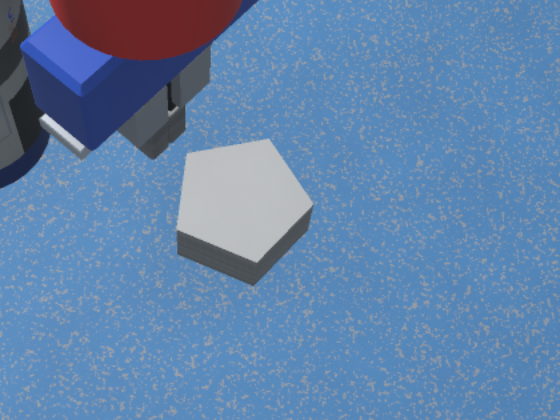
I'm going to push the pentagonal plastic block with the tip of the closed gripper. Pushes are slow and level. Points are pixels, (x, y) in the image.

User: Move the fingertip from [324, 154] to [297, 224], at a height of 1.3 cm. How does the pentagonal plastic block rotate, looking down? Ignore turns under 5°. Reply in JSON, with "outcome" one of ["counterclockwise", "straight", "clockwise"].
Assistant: {"outcome": "clockwise"}

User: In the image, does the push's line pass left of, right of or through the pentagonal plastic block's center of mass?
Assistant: Right of it

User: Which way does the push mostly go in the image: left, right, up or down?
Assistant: down
